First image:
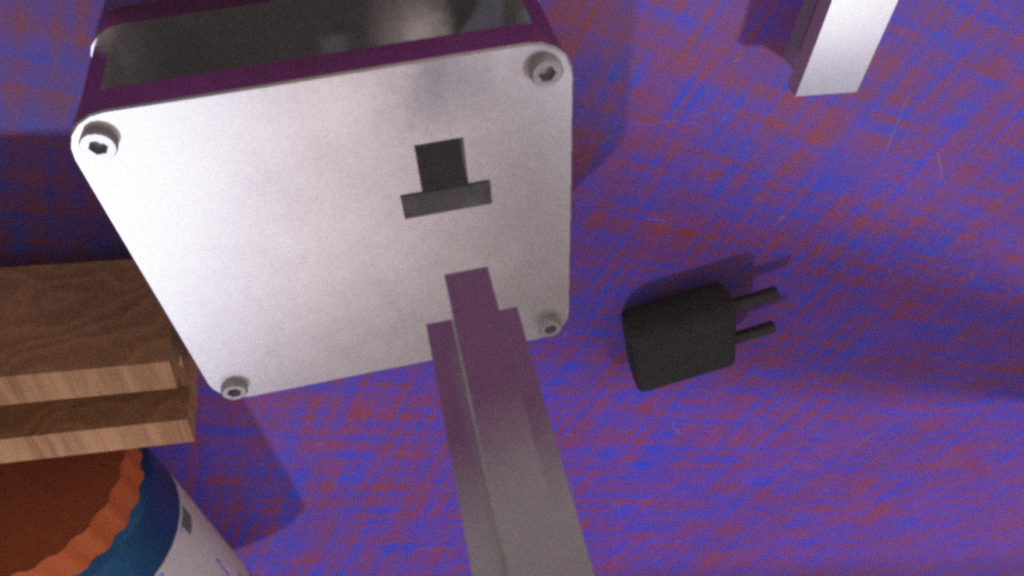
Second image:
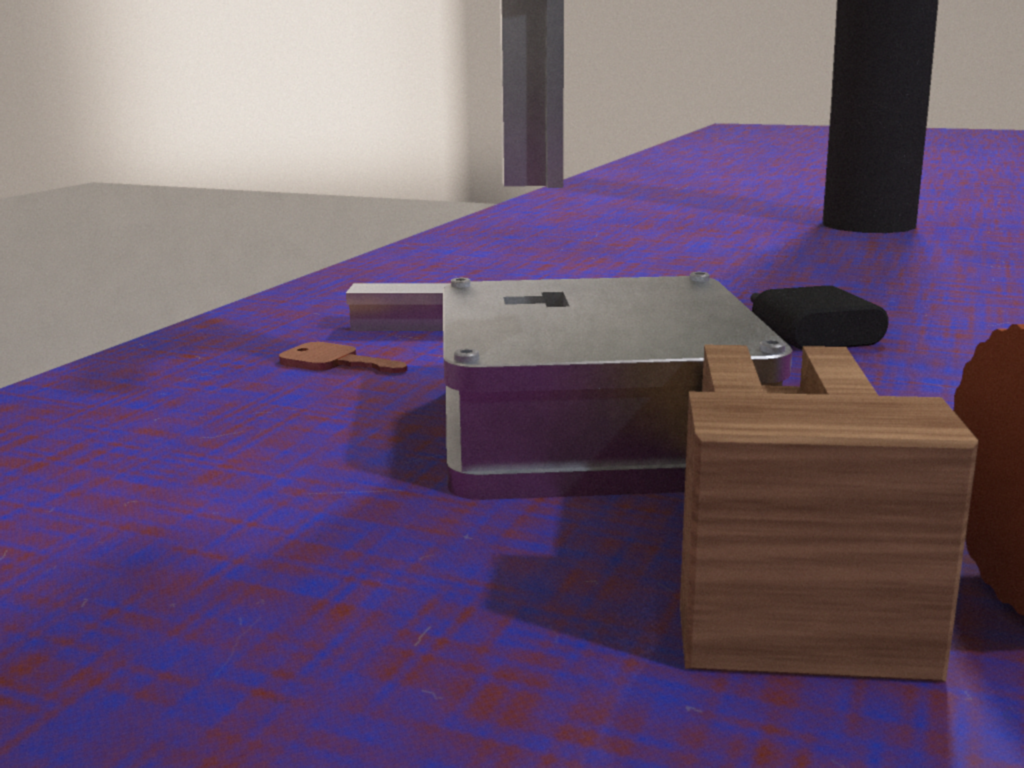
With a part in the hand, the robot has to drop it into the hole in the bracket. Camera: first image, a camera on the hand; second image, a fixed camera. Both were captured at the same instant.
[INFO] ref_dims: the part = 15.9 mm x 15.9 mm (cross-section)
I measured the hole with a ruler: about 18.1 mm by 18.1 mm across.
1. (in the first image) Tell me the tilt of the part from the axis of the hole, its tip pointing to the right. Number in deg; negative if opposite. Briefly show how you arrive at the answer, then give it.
Tip at [470, 302]
30 mm back along its center line: [507, 458]
If it were straight, that would be at [506, 458]
The difference has a component of 0.0 px to the right
At about 6.98 px/mm, that's 0.0 / 6.98 = 0.0 mm
Its tail end leans asin(0.0 / 30) = 0° that way
So: 0
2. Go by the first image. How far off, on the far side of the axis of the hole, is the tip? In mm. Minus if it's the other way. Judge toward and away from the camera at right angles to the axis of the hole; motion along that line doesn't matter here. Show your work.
The first image: tip at [470, 302], hole at [443, 177]
The second image: tip at [531, 184], hole at [535, 299]
Let g be the gap along the axis, d the offset away from the first image's camera, and s the offset to the right in the first image
s ≈ -0.6 mm
In the first image it looks 21.1 mm out along the axis: 0.66 g + 0.76 d = 21.1
In the second image it looks 32.0 mm out along the axis: 0.97 g + 0.04 d + 0.24 s = 32.0
Solving: g = 33.2 mm, d = -1.1 mm
So: -1.1
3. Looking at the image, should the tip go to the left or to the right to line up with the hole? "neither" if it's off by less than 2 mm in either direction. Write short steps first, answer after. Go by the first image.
Tip at [470, 302], hole at [443, 177]
Gap along the axis ≈ 33.2 mm
Pushed straight in, it lands at [439, 175]
Its miss has a component of 3.3 px to the left
Scale that way ≈ 5.13 px/mm
Offset = 3.3 / 5.13 = 0.6 mm
So: neither
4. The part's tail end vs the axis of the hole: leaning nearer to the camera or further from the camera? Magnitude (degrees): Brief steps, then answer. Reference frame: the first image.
If it were straight, the part would be seen about 50° from end-on
It's seen about 50° from end-on
Its tail end leans 50 - 50 = 0°
So: 0°
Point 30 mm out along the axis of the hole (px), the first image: [471, 290]
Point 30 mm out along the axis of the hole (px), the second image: [534, 195]
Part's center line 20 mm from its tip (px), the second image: [531, 110]
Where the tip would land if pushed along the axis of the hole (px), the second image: [532, 300]
